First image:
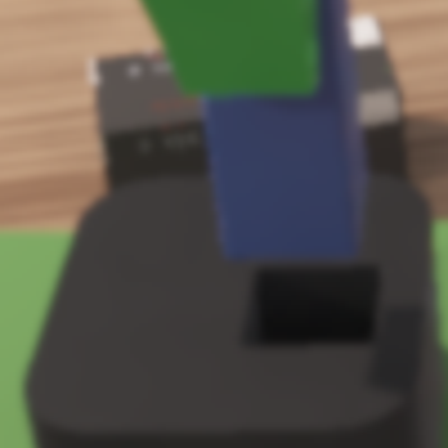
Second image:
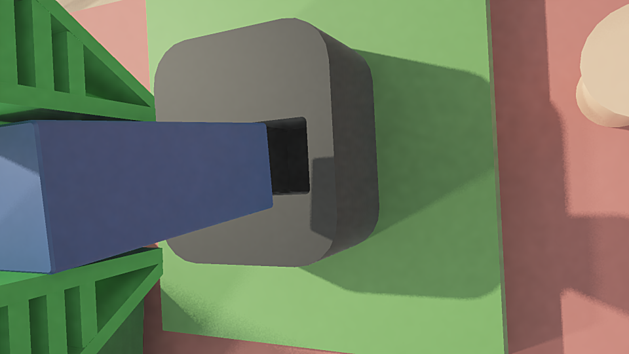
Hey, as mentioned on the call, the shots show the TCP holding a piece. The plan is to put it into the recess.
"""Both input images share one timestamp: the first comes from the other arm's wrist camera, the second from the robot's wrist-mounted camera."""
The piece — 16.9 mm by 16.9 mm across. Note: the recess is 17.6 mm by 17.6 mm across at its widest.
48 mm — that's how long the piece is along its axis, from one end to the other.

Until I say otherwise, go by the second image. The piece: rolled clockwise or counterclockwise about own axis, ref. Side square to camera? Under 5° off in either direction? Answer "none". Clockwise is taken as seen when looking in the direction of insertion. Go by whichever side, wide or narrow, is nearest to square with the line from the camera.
none
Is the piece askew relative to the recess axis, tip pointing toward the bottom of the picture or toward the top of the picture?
Up
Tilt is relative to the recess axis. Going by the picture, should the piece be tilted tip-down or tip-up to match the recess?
tip-down
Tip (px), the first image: (297, 217)
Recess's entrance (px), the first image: (312, 305)
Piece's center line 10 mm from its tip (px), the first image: (290, 155)
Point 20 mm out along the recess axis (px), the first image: (298, 179)
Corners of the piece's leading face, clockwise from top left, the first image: (240, 178), (367, 176), (358, 259), (224, 260)
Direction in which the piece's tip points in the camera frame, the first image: [0.08, 0.83, 0.56]
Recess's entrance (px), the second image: (274, 157)
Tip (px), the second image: (234, 167)
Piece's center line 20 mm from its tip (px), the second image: (166, 177)
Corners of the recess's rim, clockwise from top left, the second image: (241, 123), (306, 116), (310, 194), (245, 196)
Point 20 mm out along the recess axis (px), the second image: (222, 156)
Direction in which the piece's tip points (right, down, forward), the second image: [0.43, -0.10, 0.90]
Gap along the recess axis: 15.6 mm
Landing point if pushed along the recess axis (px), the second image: (273, 167)
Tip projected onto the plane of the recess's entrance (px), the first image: (308, 315)
